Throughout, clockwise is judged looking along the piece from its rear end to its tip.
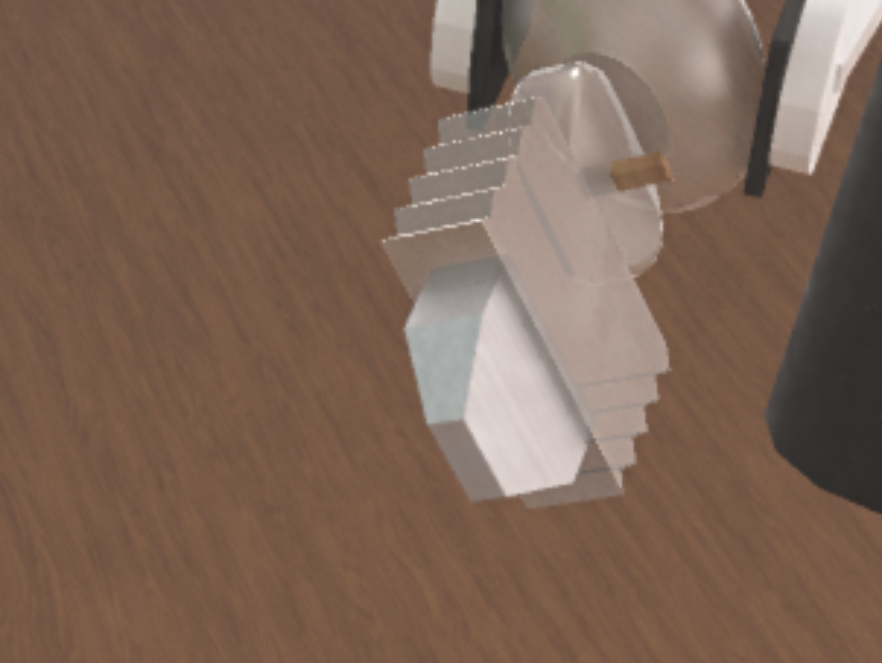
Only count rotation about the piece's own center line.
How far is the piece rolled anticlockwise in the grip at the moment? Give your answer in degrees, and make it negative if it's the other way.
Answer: -30

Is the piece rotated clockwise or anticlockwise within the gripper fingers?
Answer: clockwise
